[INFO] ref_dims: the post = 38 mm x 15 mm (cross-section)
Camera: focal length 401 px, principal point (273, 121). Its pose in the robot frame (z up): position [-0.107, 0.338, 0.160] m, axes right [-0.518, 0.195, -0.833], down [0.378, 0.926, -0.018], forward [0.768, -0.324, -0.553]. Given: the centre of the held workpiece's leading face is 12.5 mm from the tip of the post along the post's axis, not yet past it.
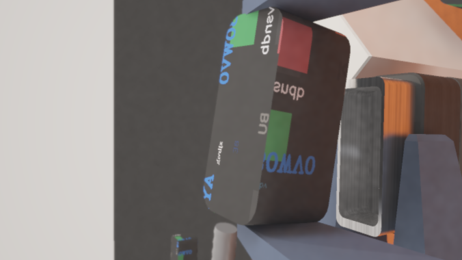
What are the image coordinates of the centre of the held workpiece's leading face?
(308, 125)
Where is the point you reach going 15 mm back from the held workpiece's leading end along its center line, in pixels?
(258, 116)
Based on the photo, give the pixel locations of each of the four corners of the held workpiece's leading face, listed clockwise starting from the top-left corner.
(293, 39), (354, 31), (326, 227), (269, 205)
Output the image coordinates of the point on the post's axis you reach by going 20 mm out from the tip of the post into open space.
(295, 157)
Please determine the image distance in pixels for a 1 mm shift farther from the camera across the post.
3.0
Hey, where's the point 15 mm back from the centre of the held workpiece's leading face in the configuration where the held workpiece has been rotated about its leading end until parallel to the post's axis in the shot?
(255, 124)
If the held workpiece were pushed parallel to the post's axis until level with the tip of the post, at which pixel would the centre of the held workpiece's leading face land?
(345, 125)
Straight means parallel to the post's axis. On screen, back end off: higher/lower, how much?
Higher, 6°
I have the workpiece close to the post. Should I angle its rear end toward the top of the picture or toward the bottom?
Bottom
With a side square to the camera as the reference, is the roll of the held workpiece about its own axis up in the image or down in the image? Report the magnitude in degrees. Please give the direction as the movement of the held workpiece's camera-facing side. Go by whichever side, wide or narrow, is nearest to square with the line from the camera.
up, 2°
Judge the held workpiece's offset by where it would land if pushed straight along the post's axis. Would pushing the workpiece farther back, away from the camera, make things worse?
Yes
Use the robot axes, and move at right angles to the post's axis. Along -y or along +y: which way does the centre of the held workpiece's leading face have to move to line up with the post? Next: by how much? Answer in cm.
+y, 0.84 cm
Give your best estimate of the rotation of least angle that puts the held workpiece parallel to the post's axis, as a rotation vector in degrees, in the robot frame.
[-5, 6, 0]
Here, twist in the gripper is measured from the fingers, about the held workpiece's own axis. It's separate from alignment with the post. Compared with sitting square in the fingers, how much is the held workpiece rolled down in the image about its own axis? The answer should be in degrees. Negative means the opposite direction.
3
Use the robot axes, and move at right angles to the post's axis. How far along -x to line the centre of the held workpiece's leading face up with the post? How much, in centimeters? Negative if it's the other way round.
0.17
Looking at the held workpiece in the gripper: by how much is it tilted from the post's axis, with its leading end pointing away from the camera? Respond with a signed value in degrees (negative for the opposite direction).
4
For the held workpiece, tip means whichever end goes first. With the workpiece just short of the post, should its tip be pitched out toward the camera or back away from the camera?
Out toward the camera
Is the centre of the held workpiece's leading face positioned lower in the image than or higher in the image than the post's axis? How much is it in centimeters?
higher, 0.74 cm
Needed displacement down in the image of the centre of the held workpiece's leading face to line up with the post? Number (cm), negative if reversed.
0.74
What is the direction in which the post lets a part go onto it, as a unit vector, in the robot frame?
[0.02, -0.01, -1.00]
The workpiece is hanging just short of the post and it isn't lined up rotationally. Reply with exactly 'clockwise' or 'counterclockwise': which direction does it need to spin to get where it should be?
counterclockwise
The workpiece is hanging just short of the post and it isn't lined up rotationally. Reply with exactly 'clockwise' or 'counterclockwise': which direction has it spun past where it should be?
clockwise
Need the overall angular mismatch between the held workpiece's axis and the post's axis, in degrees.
7°
